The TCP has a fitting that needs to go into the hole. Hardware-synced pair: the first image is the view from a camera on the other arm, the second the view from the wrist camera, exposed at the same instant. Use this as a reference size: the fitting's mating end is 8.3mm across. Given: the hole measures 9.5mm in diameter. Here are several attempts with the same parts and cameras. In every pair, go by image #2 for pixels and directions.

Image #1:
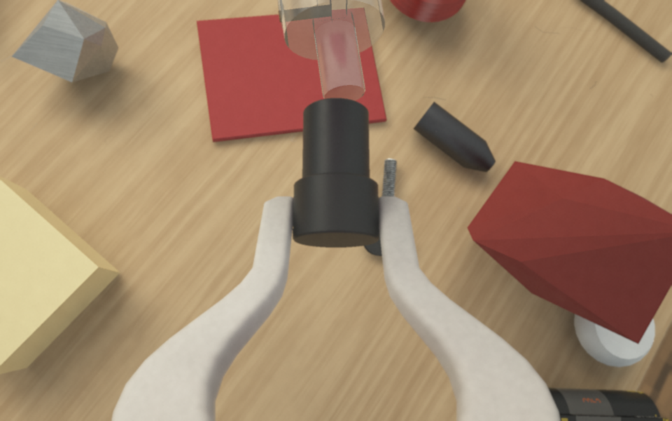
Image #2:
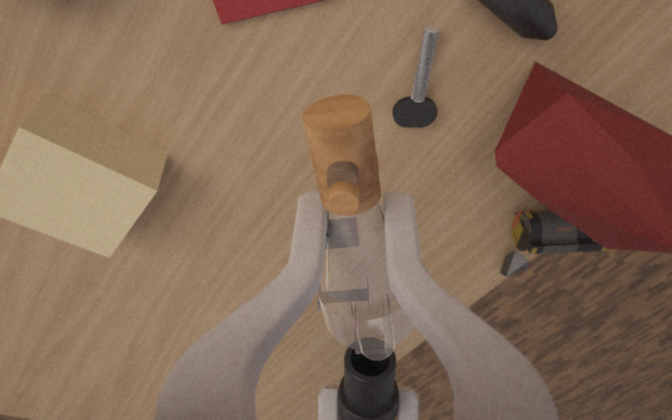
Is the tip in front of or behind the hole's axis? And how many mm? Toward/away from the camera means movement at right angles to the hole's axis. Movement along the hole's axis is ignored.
Behind, 1.0 mm
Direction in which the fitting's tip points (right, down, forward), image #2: [0.16, 0.75, 0.65]

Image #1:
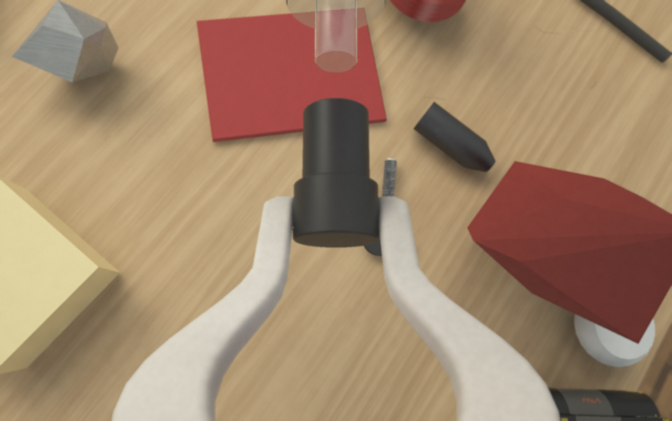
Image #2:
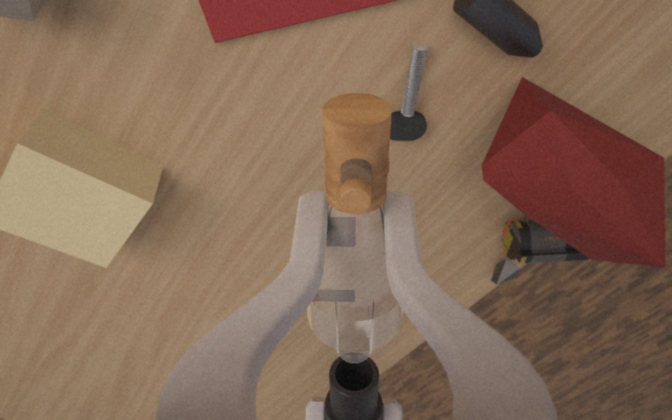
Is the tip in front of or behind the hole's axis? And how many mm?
0.0 mm
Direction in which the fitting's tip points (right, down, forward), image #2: [0.02, 0.76, 0.64]

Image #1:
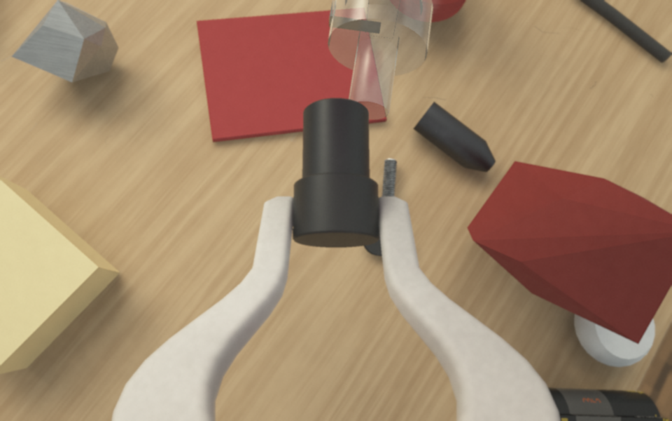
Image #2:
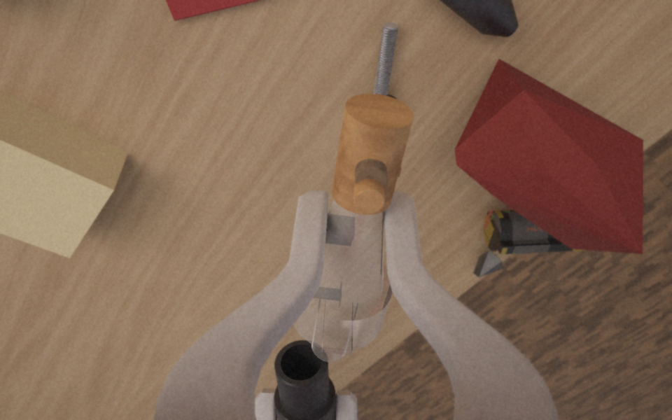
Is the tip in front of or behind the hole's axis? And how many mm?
Behind, 2.1 mm
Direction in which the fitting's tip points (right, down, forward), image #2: [-0.13, 0.75, 0.64]
